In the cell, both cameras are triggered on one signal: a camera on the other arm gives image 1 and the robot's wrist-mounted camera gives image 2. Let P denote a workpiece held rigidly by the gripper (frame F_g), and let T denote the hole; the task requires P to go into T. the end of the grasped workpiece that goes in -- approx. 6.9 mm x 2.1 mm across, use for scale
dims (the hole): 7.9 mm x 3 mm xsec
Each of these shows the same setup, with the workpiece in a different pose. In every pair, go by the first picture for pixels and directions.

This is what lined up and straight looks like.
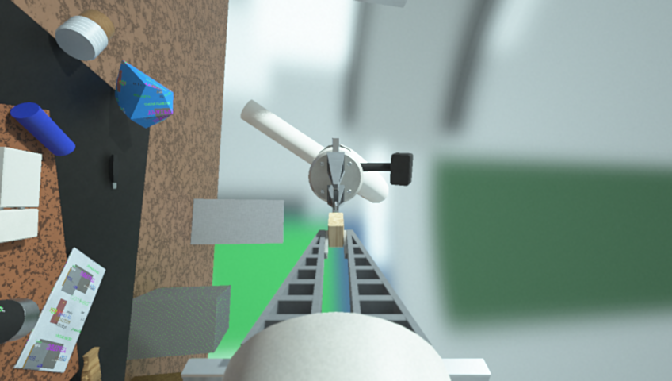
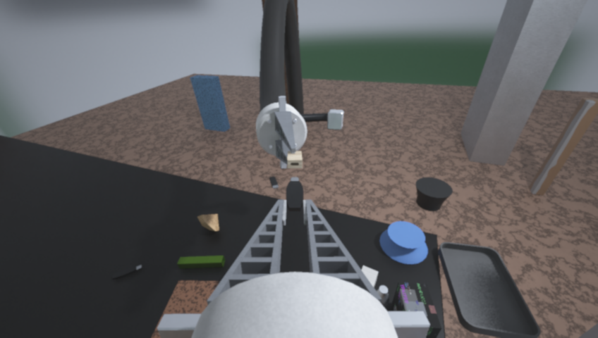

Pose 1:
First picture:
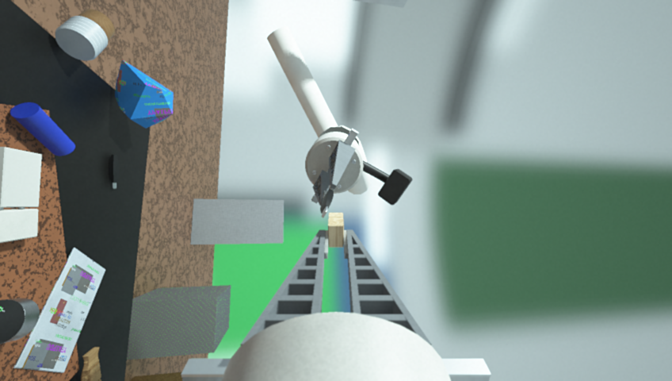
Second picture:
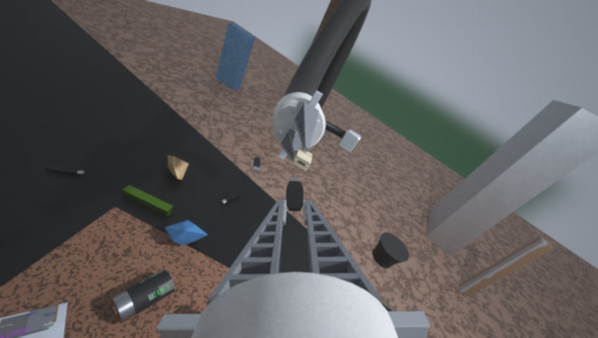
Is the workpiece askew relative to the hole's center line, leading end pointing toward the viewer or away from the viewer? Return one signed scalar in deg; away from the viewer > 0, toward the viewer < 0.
7

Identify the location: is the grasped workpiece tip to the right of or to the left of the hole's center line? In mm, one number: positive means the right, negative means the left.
-8

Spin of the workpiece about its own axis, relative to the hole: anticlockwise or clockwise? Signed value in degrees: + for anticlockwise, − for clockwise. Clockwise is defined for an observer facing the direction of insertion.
29

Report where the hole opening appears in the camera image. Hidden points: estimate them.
(336, 222)

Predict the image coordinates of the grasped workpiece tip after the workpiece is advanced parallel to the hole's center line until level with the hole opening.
(323, 221)

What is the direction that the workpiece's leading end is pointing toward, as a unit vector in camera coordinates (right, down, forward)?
[-0.05, 0.35, -0.94]

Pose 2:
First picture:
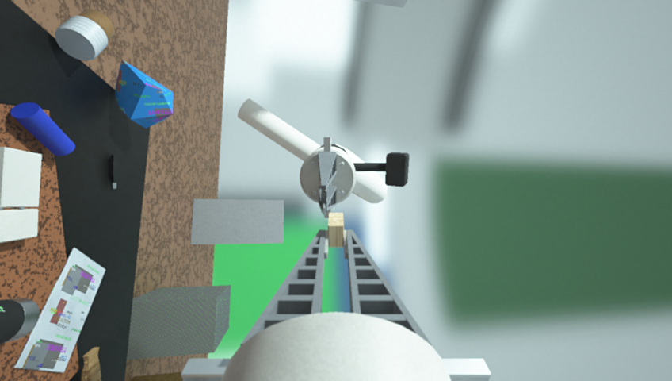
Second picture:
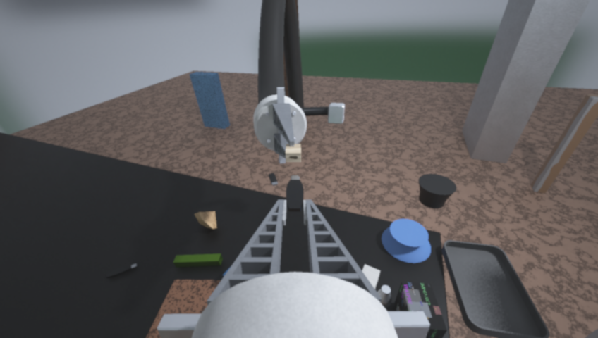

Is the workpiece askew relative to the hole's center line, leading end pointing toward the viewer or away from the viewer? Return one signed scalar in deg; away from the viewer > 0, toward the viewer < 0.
0

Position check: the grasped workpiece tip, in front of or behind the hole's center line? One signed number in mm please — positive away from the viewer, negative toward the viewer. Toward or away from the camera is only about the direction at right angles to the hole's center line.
-1

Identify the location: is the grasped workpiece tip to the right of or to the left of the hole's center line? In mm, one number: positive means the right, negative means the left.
-9

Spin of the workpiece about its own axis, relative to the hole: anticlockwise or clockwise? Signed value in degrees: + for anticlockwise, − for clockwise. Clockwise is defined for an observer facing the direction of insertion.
0

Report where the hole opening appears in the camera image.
(336, 222)

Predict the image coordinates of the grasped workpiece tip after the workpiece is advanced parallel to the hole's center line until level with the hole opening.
(322, 220)

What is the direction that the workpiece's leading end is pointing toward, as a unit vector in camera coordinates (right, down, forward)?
[0.04, 0.23, -0.97]

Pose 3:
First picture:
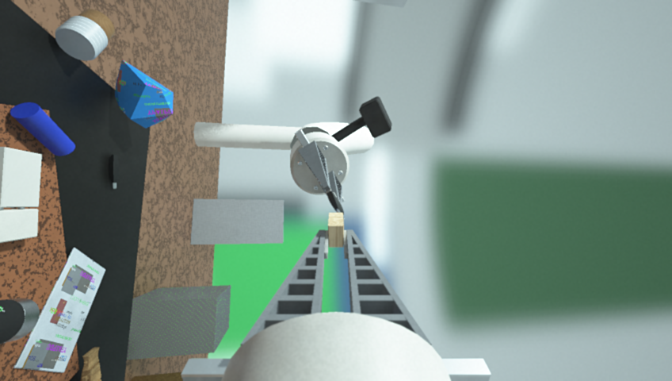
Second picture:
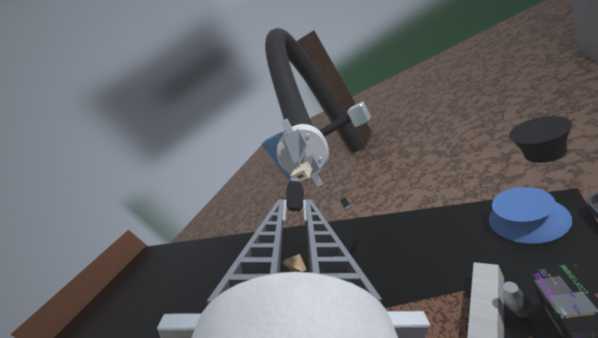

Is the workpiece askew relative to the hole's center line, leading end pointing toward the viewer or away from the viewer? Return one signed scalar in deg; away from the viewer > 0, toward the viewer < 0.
7

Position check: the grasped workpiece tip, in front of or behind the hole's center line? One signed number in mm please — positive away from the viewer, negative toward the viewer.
0

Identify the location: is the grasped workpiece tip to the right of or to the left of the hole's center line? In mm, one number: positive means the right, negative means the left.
4

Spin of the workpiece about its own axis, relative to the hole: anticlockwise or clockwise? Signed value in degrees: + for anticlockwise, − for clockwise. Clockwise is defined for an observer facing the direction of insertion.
-35

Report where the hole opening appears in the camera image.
(336, 222)

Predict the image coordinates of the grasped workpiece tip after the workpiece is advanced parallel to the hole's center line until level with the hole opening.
(341, 222)

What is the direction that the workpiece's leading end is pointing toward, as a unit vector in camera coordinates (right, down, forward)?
[0.17, 0.35, -0.92]

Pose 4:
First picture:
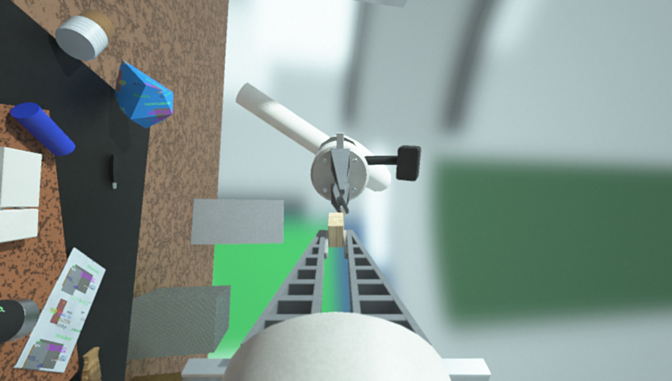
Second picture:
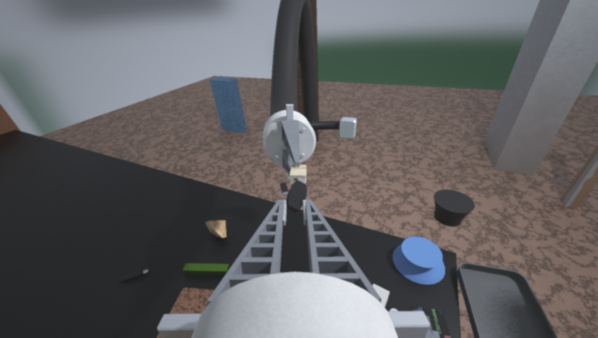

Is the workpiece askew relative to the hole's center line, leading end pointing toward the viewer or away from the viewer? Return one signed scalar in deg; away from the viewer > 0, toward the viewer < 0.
-5

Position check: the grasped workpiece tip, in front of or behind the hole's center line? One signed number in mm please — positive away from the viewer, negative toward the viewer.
-4

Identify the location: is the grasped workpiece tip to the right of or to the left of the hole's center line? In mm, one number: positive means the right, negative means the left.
5

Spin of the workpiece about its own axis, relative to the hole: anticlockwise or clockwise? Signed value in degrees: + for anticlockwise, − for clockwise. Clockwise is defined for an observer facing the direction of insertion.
-26

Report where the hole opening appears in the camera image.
(336, 222)

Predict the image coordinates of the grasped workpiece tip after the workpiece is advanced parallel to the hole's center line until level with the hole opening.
(343, 216)

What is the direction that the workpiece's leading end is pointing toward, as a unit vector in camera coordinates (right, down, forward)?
[-0.01, 0.15, -0.99]

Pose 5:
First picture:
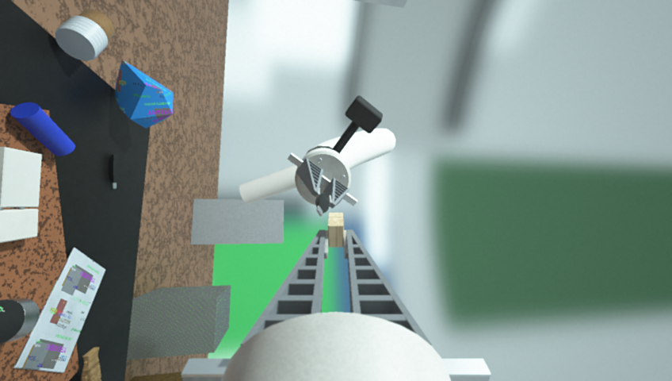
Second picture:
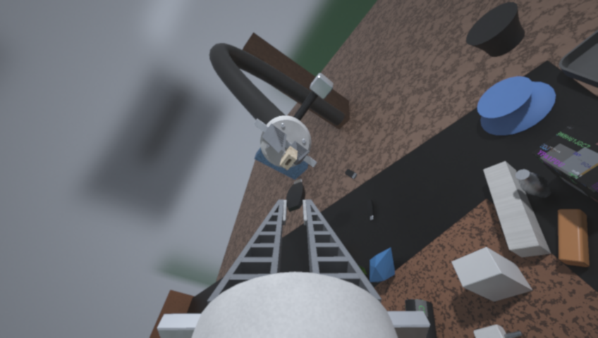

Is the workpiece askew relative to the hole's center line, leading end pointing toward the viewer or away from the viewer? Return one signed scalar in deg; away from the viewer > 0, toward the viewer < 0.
0

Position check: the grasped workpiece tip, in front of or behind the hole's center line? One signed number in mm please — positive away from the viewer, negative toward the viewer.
2

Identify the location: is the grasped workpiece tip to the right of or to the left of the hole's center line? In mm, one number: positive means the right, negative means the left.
-12

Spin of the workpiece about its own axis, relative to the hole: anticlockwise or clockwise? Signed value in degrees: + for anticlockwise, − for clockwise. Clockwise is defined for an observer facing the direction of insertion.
-30

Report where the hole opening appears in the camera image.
(336, 222)

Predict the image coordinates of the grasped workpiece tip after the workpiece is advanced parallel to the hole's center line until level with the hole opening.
(317, 223)

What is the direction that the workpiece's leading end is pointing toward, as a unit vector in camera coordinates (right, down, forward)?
[-0.05, 0.24, -0.97]
